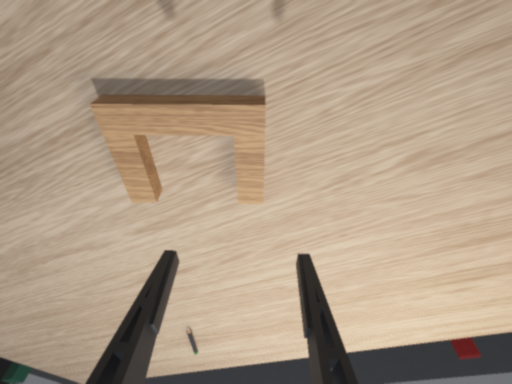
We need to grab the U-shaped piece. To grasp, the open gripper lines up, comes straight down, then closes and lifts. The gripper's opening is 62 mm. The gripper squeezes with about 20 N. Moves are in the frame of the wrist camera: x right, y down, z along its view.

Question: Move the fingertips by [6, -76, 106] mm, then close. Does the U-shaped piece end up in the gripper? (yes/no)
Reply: yes

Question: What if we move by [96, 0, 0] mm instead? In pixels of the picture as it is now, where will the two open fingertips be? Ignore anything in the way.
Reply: [361, 255] and [480, 258]

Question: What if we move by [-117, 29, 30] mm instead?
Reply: [9, 290] and [105, 292]

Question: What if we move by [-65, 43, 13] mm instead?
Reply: [73, 325] and [180, 327]

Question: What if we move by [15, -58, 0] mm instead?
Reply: [207, 144] and [325, 147]
